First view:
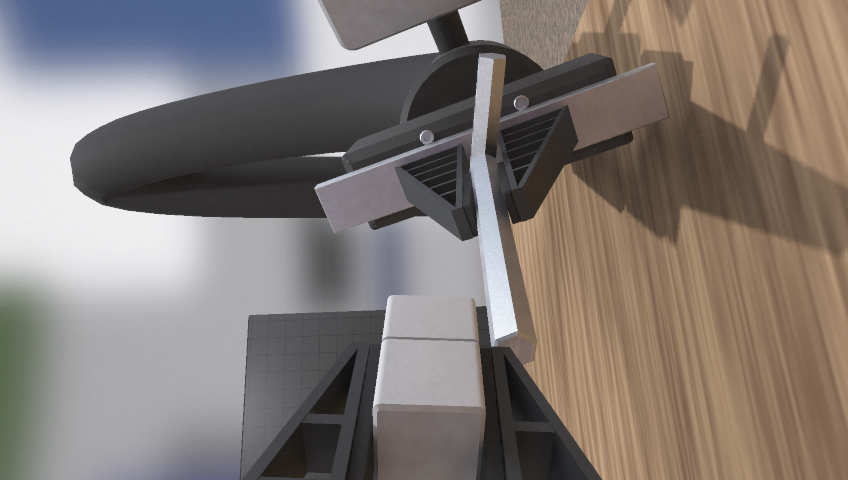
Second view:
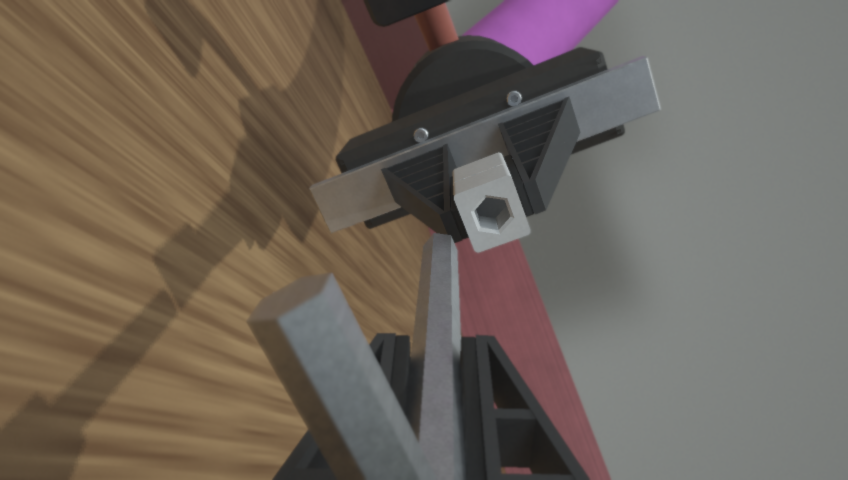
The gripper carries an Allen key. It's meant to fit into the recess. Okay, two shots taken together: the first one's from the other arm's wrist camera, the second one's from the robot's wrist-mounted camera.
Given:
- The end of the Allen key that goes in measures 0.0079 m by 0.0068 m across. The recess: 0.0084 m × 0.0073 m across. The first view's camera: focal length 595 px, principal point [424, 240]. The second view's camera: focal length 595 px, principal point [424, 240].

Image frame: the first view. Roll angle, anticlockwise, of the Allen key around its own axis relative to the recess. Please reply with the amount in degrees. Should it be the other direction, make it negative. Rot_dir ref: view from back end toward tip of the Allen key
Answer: 1
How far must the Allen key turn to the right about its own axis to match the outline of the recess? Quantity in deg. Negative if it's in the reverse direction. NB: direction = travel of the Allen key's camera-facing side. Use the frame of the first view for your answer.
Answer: -1
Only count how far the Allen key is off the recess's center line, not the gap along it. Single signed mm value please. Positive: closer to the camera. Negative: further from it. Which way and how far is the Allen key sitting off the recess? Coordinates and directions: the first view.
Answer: -5
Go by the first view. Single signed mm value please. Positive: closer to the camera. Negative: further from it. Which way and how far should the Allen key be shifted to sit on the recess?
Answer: 5
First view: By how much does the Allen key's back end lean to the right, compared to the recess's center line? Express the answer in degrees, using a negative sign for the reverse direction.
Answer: 0
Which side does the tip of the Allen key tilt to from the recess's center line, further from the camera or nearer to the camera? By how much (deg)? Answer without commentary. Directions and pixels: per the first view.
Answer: 1° further
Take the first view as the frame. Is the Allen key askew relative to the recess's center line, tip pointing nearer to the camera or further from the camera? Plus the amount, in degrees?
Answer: 1° further
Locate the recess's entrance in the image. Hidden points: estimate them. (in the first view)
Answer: [430, 335]
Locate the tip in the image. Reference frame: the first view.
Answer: [515, 352]
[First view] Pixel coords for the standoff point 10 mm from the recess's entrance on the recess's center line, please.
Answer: [431, 300]
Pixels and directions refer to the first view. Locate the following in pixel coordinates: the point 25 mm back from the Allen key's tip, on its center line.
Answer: [501, 270]
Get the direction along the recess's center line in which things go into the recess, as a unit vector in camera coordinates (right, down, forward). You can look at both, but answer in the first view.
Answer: [-0.02, 0.47, -0.88]
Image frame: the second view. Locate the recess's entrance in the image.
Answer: [492, 214]
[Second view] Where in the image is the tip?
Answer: [440, 247]
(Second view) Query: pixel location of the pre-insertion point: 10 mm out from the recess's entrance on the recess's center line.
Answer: [496, 229]
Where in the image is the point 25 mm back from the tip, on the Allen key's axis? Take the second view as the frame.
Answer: [438, 293]
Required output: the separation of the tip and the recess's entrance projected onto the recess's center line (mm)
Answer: 0
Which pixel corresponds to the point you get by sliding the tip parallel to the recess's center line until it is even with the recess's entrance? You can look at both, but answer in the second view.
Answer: [440, 247]
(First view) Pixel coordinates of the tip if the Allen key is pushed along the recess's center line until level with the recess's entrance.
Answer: [515, 352]
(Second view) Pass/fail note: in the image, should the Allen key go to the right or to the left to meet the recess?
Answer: To the right
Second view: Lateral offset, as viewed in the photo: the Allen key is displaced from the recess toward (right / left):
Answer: Left
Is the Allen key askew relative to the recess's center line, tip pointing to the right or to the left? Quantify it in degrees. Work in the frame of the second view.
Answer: 0°
